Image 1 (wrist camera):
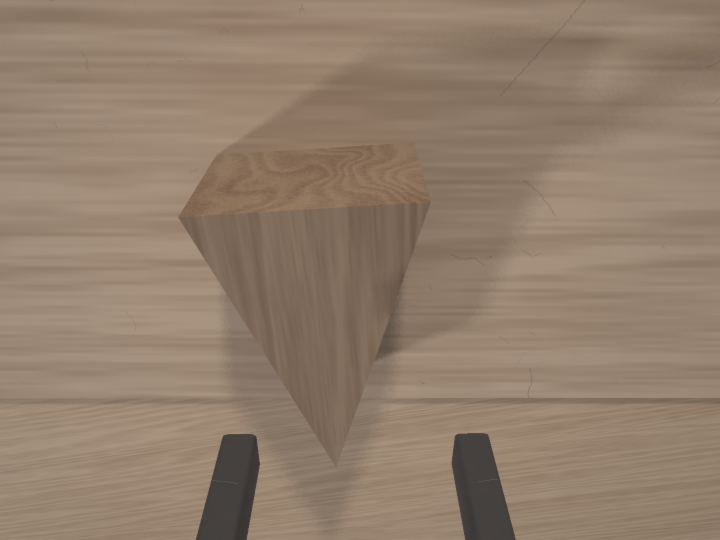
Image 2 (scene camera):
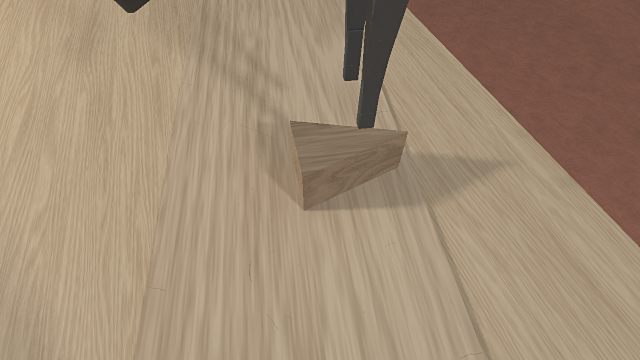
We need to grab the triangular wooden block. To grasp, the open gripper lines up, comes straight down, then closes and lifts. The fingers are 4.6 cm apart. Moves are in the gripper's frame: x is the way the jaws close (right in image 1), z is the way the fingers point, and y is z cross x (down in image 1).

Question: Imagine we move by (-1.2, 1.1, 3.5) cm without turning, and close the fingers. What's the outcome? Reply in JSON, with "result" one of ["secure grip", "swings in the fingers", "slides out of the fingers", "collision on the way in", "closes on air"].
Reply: {"result": "secure grip"}

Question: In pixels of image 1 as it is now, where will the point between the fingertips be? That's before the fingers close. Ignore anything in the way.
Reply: (314, 384)

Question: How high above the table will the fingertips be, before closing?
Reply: 4.0 cm

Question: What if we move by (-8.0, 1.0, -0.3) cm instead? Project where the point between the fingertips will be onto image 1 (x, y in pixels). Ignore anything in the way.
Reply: (25, 488)

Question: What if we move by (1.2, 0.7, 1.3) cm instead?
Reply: (400, 428)
